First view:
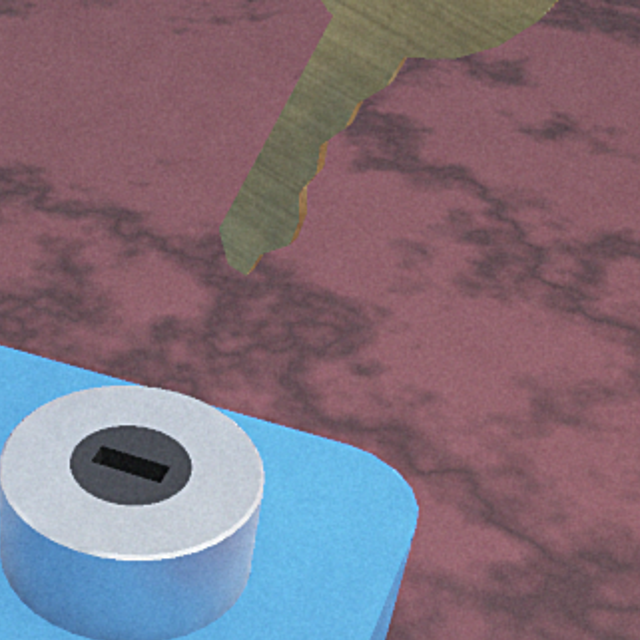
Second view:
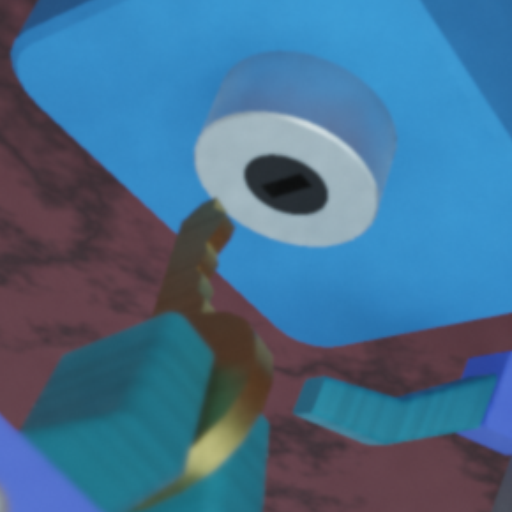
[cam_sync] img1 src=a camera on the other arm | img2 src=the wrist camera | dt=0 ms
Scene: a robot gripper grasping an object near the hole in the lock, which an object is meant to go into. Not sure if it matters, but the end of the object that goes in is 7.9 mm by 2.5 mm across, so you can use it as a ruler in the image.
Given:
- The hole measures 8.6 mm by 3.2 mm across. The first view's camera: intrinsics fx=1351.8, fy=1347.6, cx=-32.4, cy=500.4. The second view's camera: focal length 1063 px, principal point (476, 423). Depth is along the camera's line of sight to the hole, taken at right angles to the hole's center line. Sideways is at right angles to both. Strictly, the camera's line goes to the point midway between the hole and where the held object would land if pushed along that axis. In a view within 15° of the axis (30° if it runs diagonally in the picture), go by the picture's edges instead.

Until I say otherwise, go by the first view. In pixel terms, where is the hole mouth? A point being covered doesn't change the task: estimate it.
(130, 464)
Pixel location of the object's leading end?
(241, 266)
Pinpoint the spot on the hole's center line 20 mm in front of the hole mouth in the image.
(140, 320)
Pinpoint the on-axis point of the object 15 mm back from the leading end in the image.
(306, 149)
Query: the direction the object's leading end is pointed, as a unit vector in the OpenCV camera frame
[-0.32, 0.69, 0.66]
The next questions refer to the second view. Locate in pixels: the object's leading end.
(214, 206)
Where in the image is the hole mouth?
(286, 185)
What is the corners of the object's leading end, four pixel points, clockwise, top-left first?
(201, 202), (216, 196), (226, 210), (212, 217)
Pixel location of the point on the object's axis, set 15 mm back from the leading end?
(197, 269)
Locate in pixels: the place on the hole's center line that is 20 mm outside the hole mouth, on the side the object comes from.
(251, 283)
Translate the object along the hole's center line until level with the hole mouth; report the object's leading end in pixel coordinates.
(253, 108)
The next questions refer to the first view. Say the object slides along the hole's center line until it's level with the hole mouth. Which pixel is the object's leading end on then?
(223, 403)
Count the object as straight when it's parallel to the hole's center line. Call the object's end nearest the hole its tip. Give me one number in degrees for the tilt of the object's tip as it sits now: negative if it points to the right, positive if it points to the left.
+20°
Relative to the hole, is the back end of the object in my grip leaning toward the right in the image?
Yes
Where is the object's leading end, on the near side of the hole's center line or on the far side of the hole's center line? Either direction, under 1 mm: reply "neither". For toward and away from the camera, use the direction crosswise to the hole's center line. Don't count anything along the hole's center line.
far side
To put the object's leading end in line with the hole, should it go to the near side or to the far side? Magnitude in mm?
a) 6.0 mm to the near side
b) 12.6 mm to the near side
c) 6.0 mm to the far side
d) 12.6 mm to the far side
b
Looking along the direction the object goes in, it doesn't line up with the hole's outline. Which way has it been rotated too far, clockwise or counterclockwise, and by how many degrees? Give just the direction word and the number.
clockwise 5
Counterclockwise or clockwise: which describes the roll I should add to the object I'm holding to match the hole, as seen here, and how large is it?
Counterclockwise, 5°.
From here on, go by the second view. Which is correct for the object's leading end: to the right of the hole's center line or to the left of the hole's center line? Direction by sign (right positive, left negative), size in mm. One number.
-8.6
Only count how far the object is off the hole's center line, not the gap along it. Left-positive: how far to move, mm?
-8.6 mm
